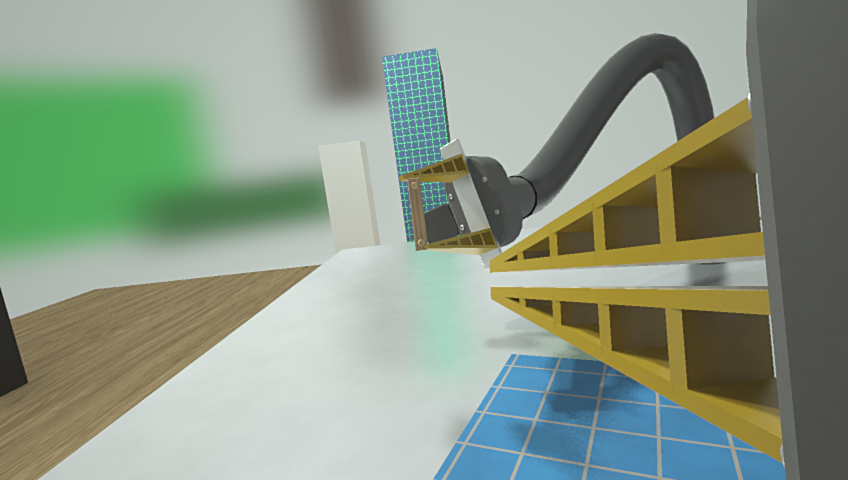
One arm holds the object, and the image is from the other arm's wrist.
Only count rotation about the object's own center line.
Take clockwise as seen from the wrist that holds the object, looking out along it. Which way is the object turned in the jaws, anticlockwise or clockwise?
anticlockwise
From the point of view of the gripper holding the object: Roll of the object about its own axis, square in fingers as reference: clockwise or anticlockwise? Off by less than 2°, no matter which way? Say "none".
anticlockwise
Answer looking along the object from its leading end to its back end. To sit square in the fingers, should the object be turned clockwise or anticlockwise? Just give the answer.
anticlockwise
